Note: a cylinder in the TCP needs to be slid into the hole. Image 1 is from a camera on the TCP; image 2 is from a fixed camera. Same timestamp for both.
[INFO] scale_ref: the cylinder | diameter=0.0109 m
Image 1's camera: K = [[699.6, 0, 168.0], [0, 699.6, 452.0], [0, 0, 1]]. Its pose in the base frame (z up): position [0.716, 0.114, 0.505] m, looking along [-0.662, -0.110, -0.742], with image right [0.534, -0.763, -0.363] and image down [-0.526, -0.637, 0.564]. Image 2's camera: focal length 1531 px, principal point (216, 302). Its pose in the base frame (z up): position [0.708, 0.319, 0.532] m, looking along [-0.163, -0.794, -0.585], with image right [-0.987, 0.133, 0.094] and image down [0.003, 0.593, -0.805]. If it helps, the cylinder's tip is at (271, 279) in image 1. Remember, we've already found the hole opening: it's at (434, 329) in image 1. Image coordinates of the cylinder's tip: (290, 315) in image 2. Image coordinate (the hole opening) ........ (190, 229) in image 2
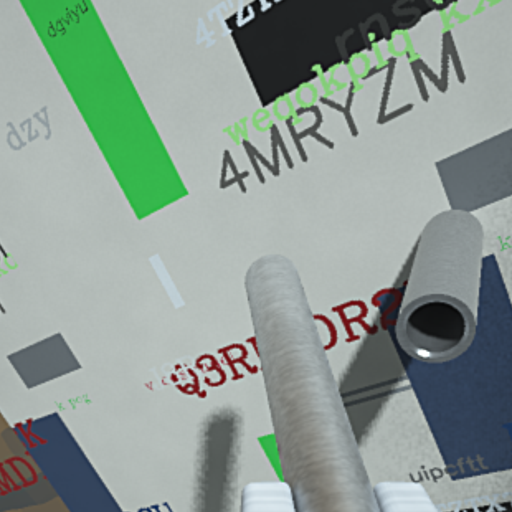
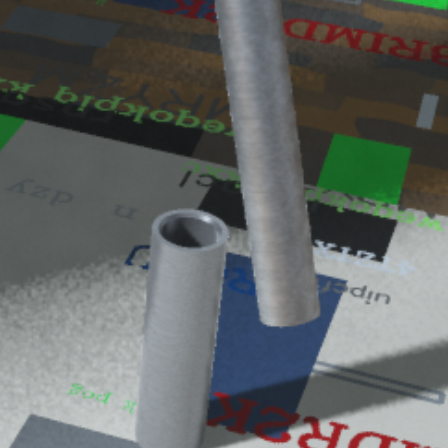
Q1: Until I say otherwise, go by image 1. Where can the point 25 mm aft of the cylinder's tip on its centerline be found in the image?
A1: (287, 340)

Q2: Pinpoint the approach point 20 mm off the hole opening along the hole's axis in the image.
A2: (425, 378)

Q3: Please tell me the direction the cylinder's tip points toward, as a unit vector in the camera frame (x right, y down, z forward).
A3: [0.00, -0.62, 0.78]

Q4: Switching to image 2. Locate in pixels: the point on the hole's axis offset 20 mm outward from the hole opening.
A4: (199, 140)

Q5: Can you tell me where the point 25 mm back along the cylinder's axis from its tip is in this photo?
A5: (272, 182)

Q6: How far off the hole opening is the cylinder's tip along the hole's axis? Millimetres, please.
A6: 2.1 mm

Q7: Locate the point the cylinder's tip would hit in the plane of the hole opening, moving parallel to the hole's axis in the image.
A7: (288, 324)

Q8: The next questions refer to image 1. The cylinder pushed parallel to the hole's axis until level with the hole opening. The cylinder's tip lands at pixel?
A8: (274, 275)

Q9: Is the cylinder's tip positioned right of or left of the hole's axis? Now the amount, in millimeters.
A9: left, 33.8 mm

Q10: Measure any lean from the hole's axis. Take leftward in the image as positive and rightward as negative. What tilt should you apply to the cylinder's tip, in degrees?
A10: -21°

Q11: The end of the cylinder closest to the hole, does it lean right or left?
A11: It leans left.

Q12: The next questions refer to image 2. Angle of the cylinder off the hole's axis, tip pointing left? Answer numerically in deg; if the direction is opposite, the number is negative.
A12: -15

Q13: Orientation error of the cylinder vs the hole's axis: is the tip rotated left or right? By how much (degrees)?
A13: right, 15°

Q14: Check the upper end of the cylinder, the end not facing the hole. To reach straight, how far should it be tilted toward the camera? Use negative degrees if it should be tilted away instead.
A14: 16°
